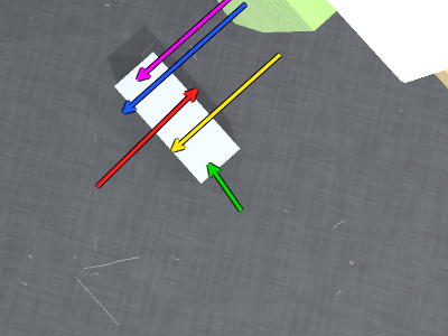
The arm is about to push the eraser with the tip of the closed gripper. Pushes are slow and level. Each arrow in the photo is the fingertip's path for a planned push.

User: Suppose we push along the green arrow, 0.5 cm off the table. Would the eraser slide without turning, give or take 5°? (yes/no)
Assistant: yes
